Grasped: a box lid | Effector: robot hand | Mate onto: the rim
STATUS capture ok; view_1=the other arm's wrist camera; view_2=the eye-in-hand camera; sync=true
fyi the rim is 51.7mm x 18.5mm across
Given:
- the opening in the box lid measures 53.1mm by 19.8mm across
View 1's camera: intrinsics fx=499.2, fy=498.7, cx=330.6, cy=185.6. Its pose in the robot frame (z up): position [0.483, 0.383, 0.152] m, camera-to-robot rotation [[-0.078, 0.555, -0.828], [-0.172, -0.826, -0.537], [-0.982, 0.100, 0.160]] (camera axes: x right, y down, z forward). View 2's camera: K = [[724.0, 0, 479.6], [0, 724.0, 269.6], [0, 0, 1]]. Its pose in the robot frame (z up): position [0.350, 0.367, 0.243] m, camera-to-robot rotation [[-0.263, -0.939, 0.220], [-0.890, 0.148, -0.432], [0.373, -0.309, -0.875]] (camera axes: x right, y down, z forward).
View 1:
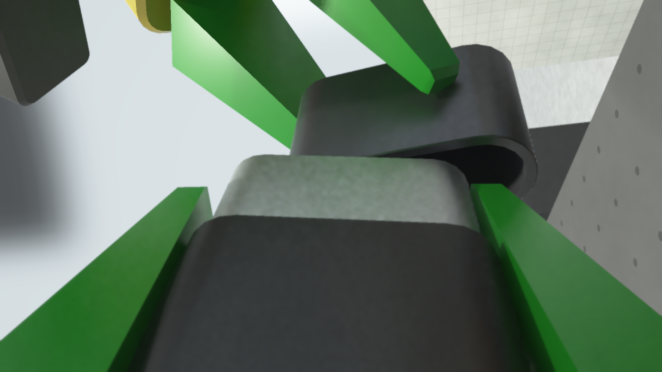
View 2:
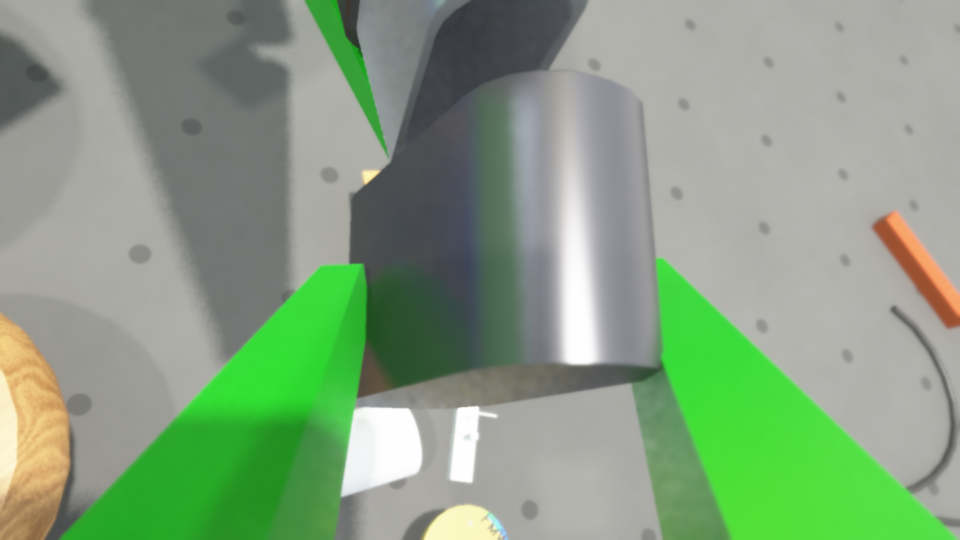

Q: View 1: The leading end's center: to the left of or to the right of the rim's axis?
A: right
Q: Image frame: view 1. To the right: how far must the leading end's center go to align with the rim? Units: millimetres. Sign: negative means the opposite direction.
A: -12.2
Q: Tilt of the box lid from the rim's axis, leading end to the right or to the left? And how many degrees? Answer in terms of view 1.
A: left, 1 degree
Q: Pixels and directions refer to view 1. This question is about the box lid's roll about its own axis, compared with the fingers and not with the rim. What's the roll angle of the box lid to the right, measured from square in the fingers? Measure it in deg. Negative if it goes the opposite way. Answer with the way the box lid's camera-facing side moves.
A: -32
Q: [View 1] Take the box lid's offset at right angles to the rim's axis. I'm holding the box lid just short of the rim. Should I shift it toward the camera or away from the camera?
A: I should shift it toward the camera.
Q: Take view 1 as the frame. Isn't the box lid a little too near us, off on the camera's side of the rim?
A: No
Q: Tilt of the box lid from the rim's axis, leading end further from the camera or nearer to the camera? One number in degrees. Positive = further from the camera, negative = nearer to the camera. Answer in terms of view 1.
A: +14
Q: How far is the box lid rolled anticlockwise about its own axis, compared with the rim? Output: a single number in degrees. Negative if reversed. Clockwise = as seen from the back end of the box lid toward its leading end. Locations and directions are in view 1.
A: -17
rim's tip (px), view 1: [347, 193]
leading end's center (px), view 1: [402, 189]
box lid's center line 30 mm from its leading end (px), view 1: [402, 106]
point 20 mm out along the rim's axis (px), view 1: [352, 148]
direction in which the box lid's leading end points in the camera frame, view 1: [-0.09, 0.74, -0.66]
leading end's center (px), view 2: [478, 166]
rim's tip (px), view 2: [474, 95]
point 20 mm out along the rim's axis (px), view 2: [515, 236]
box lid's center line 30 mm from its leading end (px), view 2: [481, 369]
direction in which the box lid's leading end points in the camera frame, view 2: [-0.02, -0.96, 0.27]
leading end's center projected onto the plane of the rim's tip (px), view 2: [469, 135]
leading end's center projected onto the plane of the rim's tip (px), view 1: [403, 202]
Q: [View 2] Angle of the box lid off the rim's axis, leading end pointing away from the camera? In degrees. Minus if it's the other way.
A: +4
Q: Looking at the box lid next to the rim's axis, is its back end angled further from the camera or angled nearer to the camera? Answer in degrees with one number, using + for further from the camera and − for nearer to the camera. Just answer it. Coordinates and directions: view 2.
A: -4
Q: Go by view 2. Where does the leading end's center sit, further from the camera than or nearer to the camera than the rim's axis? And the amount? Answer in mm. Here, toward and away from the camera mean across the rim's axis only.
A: further, 12.2 mm
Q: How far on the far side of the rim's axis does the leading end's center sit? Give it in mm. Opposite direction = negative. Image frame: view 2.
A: +12.2
